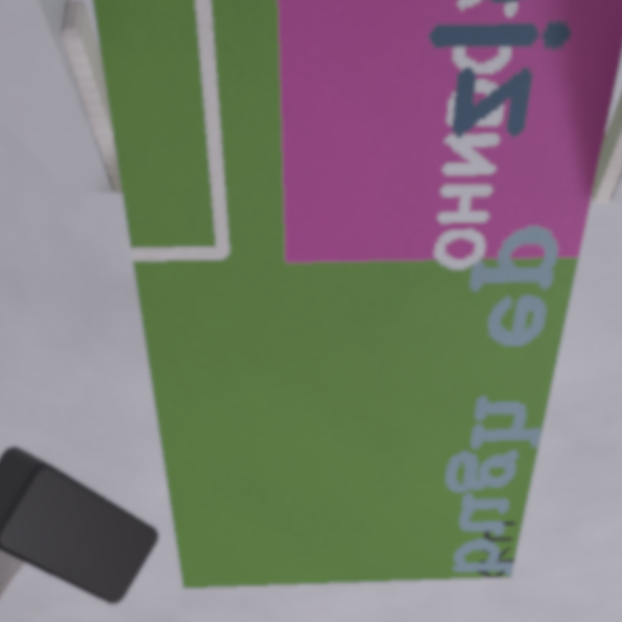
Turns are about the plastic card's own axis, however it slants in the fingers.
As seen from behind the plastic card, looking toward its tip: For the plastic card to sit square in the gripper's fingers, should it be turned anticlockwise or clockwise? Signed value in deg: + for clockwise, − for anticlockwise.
5
